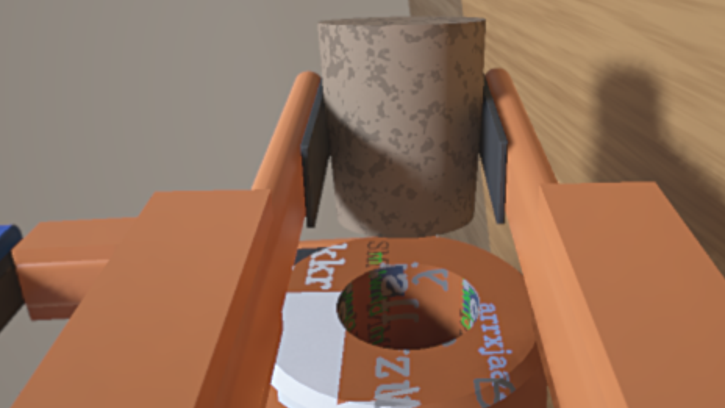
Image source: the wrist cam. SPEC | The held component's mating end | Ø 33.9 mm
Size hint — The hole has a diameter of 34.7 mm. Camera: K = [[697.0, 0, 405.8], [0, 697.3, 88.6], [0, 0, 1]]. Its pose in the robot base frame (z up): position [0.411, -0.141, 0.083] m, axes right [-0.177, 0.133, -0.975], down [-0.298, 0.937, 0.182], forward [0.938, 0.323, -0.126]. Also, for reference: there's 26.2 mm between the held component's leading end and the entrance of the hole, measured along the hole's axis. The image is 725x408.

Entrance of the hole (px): [408, 302]
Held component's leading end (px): [405, 214]
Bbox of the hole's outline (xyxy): [336, 264, 480, 350]
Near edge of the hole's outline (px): [408, 350]
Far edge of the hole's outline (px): [407, 263]
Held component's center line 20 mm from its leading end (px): [404, 126]
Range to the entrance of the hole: 17.6 cm
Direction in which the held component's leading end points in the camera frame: [0.02, 0.99, 0.15]
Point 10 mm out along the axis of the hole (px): [407, 266]
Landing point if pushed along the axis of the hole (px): [407, 313]
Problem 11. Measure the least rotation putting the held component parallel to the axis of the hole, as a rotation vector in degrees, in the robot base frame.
[-1, 1, -9]
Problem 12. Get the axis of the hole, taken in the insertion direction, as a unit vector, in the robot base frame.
[0.00, 0.99, 0.12]
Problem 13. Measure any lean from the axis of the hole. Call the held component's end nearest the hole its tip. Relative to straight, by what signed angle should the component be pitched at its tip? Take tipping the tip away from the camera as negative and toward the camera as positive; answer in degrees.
-9°
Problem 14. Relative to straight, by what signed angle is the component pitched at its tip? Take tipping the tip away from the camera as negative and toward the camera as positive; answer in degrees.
+9°
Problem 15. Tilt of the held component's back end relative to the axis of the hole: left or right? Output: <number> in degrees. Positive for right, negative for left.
0
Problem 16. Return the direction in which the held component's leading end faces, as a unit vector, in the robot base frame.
[-0.16, 0.98, 0.14]
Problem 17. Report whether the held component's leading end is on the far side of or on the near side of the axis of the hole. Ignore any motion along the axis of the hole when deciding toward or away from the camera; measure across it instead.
Near side
